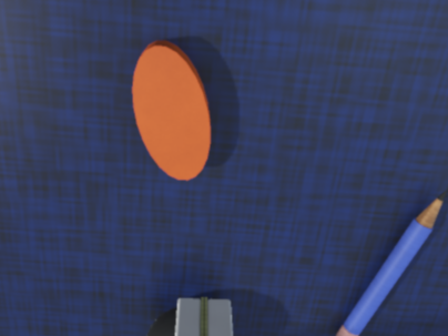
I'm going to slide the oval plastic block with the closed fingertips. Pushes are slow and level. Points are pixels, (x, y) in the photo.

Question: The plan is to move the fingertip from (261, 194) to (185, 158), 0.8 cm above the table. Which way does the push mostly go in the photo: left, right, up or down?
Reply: left

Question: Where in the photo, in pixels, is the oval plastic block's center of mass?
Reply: (173, 112)

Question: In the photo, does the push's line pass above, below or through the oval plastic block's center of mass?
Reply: Below it

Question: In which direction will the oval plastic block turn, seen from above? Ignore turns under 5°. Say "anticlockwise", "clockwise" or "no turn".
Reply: clockwise
